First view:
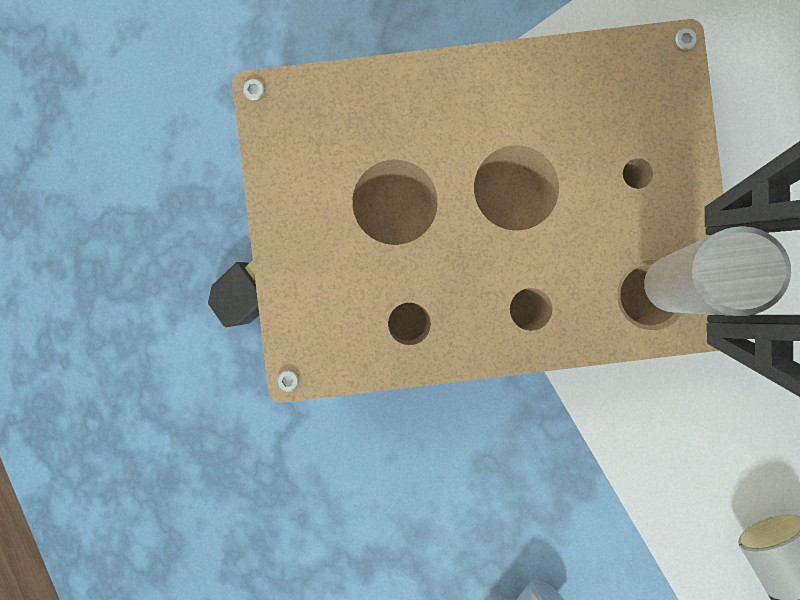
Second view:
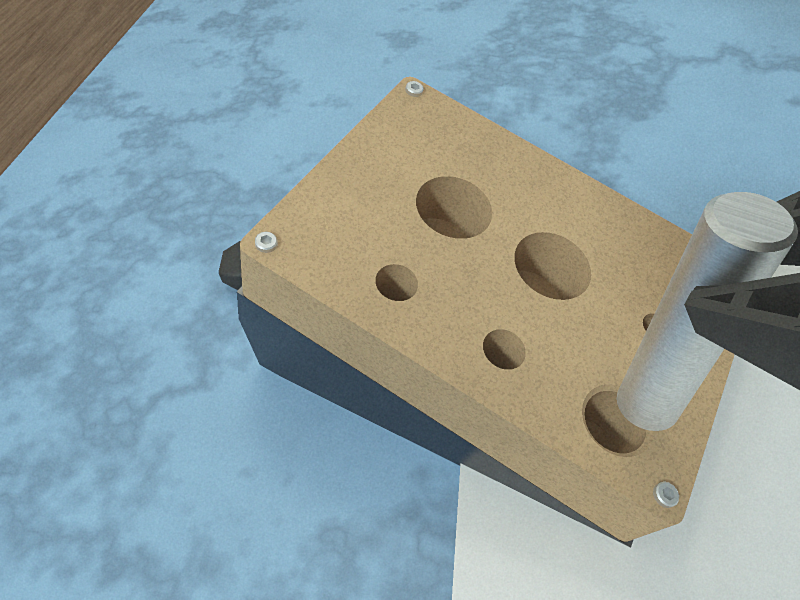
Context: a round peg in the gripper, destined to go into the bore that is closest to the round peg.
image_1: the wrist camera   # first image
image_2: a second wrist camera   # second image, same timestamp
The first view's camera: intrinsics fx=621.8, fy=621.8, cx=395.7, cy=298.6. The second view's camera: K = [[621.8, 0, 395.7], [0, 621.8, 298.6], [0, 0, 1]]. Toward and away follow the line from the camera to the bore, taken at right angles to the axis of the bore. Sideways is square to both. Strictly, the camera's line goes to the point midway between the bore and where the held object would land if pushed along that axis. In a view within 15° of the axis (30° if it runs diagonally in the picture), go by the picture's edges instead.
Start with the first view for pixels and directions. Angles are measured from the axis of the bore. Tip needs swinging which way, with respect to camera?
Toward the camera.
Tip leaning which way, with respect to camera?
Away from the camera.
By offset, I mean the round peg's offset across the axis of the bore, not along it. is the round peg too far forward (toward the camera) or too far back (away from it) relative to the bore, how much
too far back, 2.2 mm
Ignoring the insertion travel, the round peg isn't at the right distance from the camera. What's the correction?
Bring it closer to the camera.
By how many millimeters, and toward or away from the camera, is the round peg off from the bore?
2.2 mm away from the camera.
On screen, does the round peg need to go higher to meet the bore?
No
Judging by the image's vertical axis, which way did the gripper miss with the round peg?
Up
